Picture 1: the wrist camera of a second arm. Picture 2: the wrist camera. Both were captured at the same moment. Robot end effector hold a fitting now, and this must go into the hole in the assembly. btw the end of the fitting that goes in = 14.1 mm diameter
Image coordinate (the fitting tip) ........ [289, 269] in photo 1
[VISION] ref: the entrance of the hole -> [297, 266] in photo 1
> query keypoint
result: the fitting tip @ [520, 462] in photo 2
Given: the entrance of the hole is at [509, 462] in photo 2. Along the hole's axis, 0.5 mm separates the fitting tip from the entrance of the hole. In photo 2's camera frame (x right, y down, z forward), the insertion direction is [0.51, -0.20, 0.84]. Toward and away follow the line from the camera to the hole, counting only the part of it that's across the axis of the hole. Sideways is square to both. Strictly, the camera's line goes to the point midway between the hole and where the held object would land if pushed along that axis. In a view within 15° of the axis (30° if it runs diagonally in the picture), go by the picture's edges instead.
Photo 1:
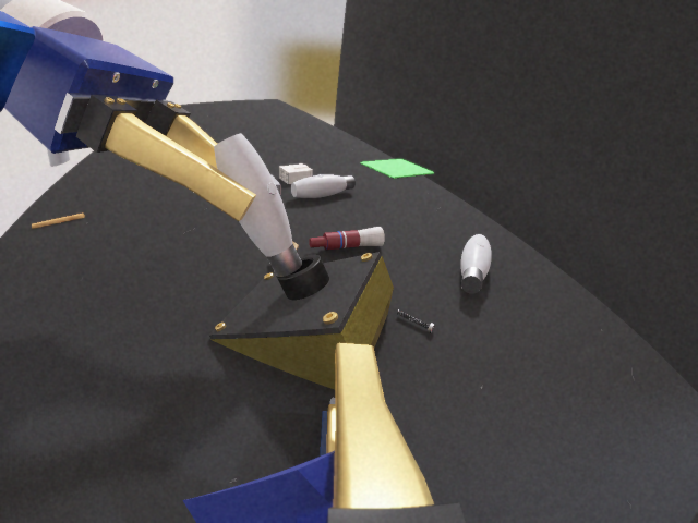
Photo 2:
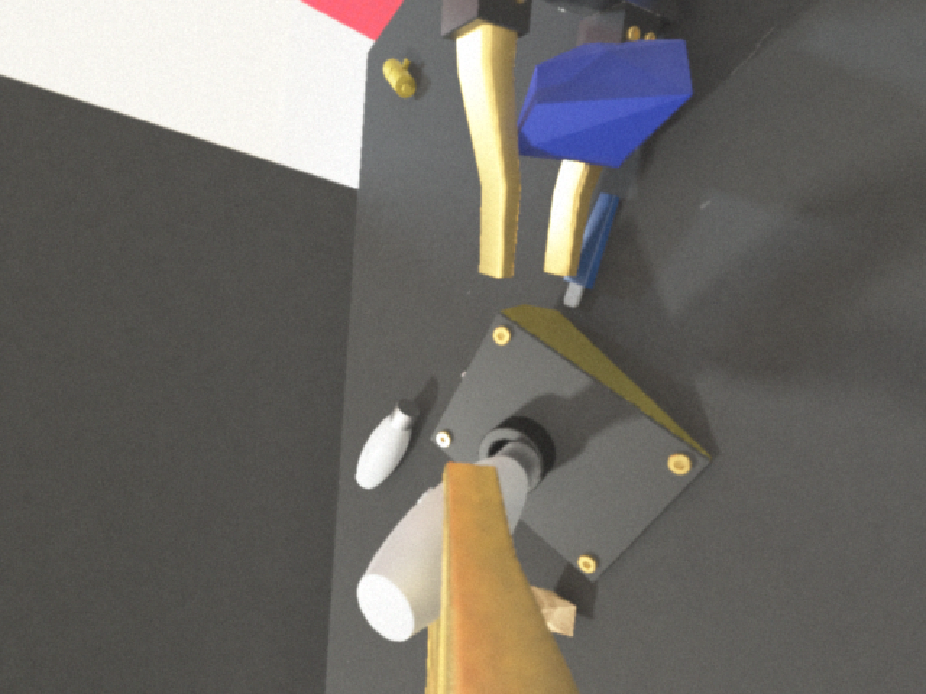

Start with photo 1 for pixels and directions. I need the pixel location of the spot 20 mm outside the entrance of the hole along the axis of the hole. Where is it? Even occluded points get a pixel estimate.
[280, 229]
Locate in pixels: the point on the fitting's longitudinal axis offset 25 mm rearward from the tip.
[266, 223]
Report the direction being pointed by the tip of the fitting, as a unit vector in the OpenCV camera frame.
[0.37, 0.85, 0.36]
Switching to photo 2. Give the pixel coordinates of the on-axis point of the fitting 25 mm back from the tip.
[485, 500]
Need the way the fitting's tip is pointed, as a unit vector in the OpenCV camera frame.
[0.50, -0.20, 0.84]
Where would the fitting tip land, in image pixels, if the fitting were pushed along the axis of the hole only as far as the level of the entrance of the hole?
[521, 461]
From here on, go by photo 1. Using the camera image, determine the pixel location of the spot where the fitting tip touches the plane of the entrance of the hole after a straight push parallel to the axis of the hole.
[289, 270]
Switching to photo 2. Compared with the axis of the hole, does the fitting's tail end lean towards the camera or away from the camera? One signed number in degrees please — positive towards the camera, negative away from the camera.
0
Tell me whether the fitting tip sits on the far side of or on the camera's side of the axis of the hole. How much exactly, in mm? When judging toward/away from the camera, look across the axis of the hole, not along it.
3.7 mm to the camera's side
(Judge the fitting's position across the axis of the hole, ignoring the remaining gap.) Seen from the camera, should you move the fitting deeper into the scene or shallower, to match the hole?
Deeper
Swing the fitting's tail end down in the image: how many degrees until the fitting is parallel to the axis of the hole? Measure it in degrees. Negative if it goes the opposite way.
-1
